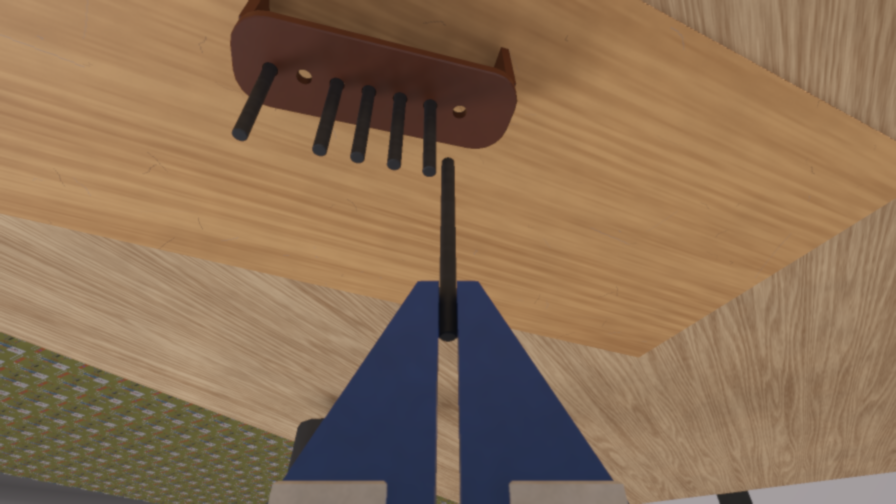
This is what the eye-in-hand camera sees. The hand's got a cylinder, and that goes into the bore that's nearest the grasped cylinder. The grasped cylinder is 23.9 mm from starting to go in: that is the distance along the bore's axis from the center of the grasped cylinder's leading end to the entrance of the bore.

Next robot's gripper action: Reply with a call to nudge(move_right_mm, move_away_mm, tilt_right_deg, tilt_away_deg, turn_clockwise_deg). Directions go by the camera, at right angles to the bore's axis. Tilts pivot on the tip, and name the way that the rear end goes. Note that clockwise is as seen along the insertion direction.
nudge(4.4, -1.4, 1, 2, 0)
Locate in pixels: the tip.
(447, 162)
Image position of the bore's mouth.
(459, 112)
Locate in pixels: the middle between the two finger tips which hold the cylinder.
(447, 290)
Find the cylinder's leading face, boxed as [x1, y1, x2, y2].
[441, 156, 454, 167]
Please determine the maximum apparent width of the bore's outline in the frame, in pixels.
14
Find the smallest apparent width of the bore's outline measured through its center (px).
12
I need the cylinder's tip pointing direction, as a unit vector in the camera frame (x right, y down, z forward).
[0.00, -0.74, 0.67]
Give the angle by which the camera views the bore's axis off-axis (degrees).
33
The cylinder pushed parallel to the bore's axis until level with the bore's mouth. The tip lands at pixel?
(446, 116)
